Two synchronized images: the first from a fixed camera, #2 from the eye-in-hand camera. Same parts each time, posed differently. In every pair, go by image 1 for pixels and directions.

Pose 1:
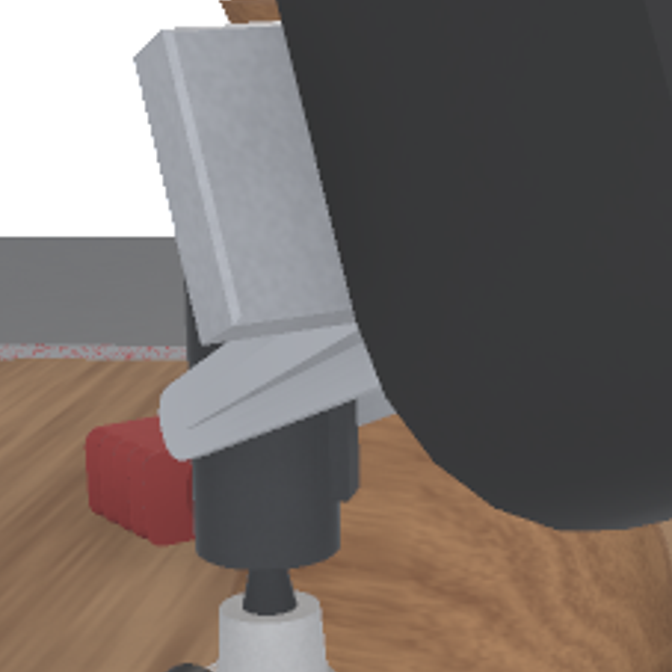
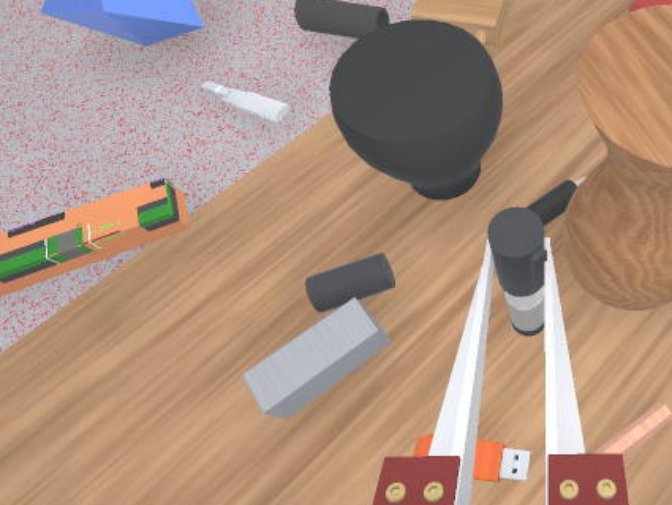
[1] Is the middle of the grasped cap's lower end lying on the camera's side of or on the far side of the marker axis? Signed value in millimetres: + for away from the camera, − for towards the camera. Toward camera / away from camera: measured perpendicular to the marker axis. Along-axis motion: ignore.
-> -0.2

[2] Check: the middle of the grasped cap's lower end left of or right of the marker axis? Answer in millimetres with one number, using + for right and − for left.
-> +0.1

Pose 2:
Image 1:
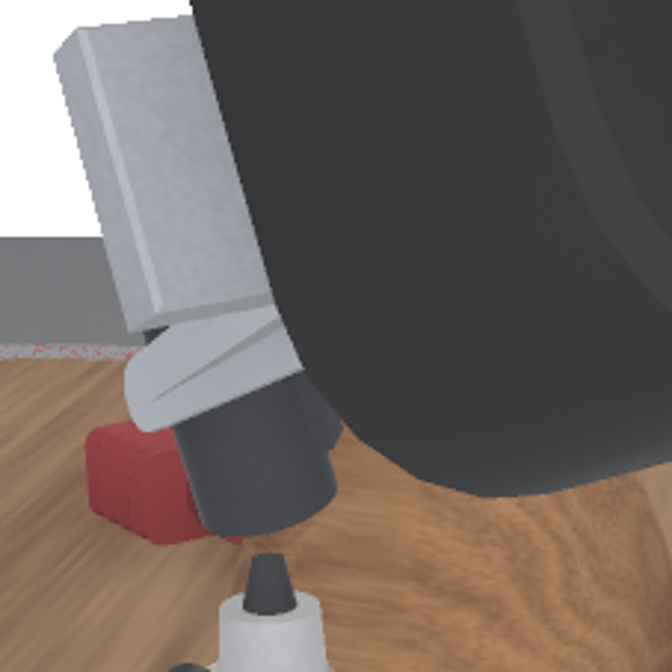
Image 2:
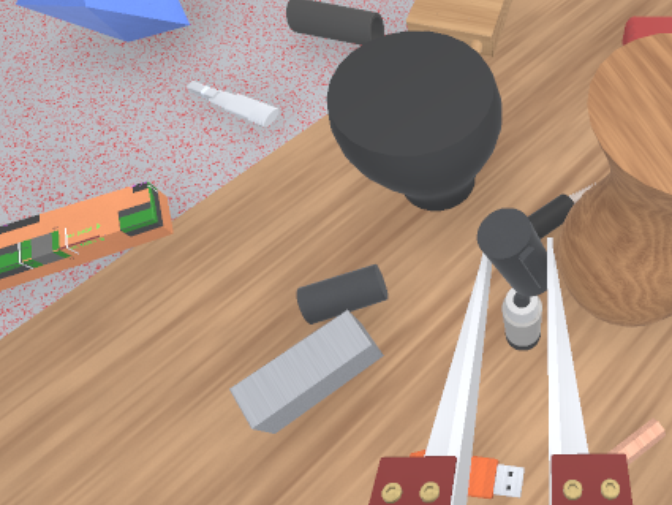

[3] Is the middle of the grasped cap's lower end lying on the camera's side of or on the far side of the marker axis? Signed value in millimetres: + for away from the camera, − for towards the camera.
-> +7.6

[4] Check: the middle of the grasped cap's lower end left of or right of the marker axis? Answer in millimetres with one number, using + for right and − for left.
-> +0.6

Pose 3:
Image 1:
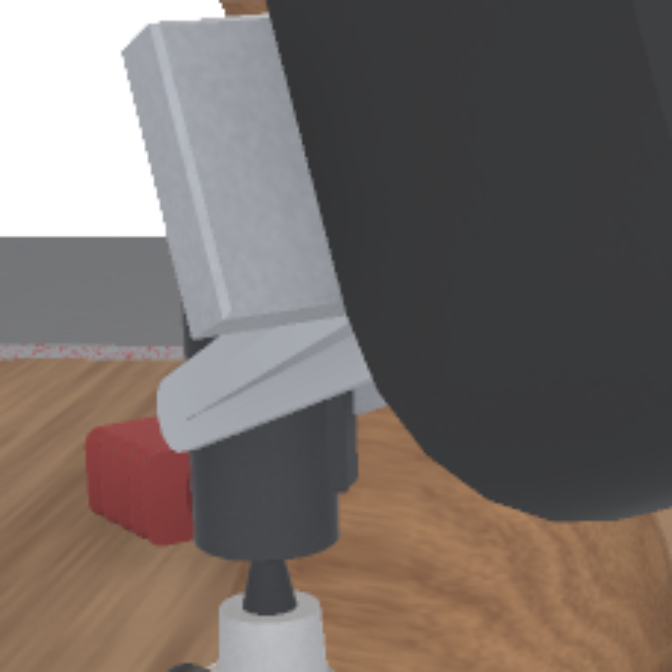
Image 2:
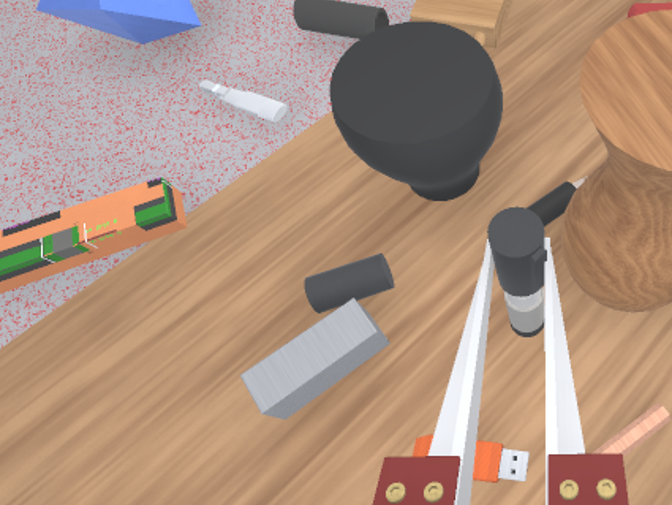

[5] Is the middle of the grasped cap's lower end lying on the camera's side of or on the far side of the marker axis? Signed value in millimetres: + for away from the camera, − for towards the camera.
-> 0.0

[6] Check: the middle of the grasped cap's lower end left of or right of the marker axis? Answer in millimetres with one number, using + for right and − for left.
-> 0.0
